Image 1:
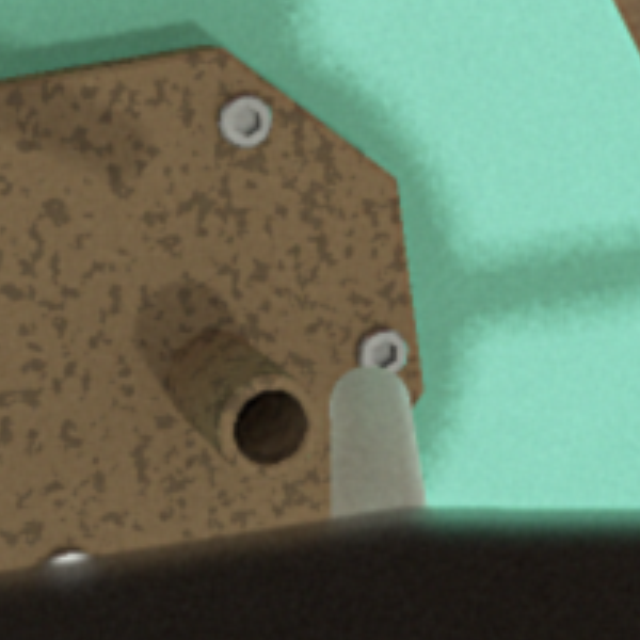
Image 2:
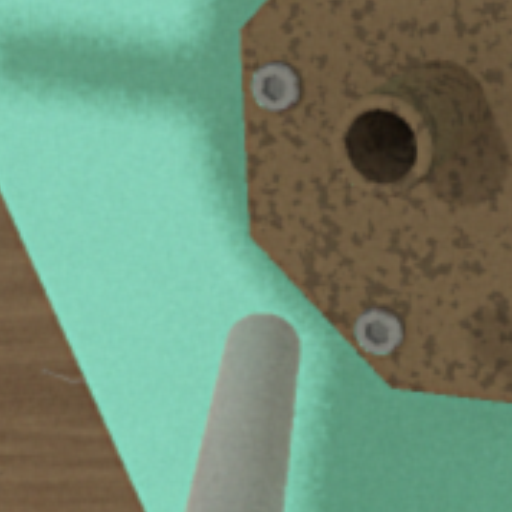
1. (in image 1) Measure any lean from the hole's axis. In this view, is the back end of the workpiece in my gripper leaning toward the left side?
Yes

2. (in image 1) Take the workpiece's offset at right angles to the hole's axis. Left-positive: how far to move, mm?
-1 mm

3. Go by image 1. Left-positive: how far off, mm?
1 mm

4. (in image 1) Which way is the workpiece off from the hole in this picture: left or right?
left

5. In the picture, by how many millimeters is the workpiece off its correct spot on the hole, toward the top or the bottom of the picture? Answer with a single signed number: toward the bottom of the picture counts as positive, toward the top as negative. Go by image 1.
-12 mm

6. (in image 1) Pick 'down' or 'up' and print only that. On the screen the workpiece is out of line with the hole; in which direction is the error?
up

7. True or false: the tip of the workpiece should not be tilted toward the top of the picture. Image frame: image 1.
True

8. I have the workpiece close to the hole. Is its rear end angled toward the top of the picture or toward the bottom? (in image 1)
Bottom

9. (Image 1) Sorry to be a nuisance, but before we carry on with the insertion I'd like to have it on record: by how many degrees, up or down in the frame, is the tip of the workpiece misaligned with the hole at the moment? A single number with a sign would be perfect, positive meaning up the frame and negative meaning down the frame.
+2°
